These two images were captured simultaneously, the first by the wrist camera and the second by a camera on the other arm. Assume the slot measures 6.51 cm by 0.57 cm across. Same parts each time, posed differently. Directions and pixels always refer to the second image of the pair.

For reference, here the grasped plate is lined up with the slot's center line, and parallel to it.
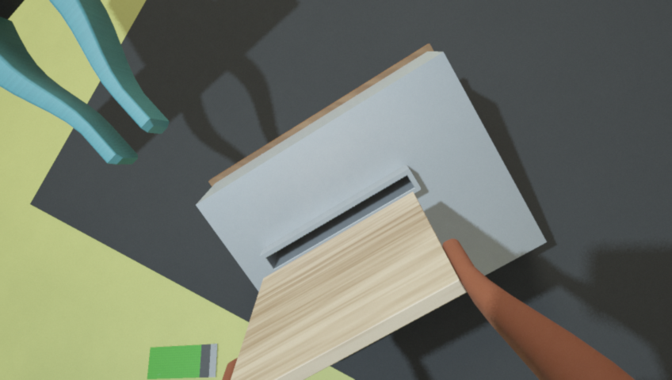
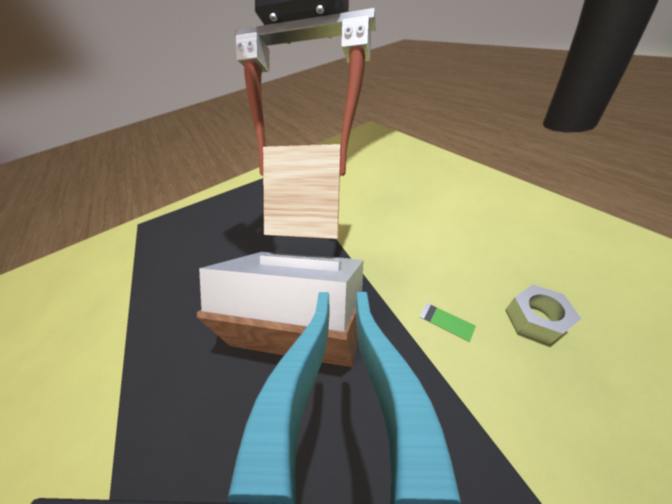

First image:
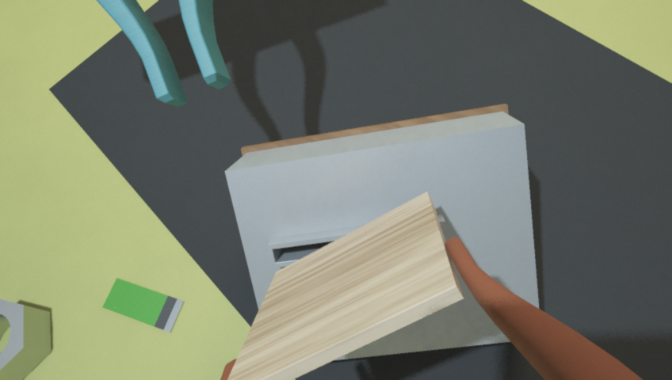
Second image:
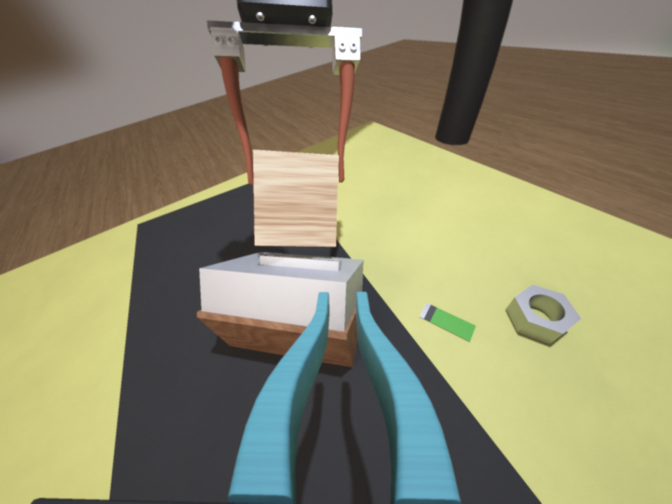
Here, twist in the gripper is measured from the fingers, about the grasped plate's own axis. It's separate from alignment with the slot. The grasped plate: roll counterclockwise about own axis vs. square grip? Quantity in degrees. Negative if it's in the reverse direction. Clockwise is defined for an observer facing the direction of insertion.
-1
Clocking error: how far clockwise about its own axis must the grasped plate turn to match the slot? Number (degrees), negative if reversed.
21
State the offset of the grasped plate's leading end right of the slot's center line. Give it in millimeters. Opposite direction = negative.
-3
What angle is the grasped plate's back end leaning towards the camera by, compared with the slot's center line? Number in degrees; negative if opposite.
0
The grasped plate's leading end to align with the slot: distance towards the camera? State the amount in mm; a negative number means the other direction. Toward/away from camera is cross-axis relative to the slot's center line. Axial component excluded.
-7

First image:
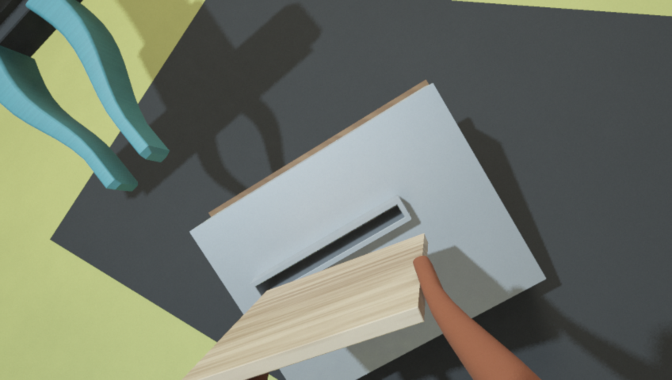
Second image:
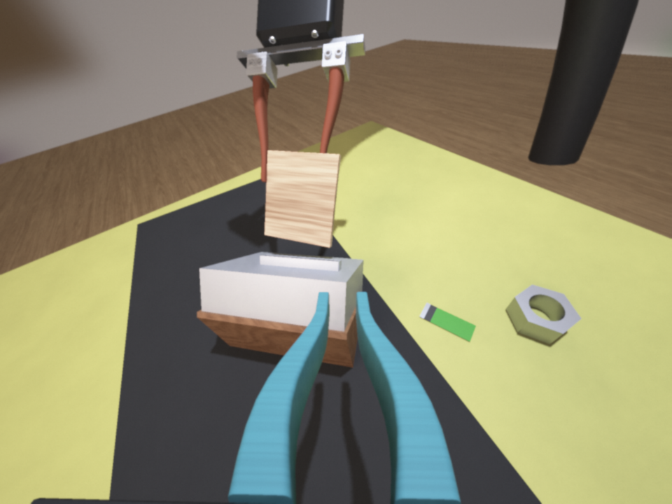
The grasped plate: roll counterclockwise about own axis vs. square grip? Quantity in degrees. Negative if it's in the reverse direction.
-8
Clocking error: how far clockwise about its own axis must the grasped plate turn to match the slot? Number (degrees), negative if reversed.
-8
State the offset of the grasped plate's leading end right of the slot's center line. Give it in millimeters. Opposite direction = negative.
-3
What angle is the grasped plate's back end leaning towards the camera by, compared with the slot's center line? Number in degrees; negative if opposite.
6
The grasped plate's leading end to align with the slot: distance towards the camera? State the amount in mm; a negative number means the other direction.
7
